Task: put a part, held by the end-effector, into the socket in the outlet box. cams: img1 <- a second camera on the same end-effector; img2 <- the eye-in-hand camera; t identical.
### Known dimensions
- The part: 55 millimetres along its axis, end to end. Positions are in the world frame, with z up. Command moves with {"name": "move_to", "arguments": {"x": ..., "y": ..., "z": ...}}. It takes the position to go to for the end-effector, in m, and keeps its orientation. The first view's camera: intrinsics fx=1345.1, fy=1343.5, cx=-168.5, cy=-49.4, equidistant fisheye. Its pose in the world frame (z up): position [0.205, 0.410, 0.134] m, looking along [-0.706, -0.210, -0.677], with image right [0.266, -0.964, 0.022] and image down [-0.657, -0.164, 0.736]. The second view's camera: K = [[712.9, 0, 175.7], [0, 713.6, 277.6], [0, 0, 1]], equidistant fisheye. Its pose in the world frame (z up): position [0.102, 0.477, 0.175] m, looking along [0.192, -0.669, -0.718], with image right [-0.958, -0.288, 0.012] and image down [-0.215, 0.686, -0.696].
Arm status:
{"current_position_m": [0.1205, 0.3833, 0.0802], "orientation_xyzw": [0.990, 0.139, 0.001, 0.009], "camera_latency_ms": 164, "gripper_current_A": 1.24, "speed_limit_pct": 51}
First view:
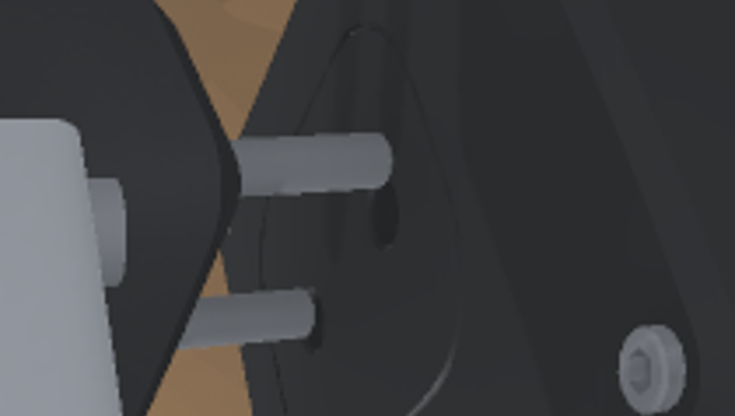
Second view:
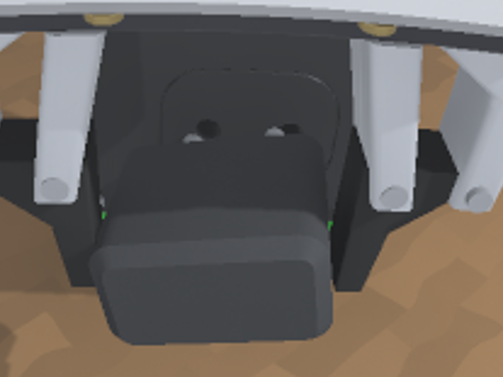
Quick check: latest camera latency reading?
164 ms
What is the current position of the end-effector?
[0.1205, 0.3833, 0.0802]
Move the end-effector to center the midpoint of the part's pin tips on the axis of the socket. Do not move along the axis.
{"name": "move_to", "arguments": {"x": 0.1172, "y": 0.3824, "z": 0.0813}}
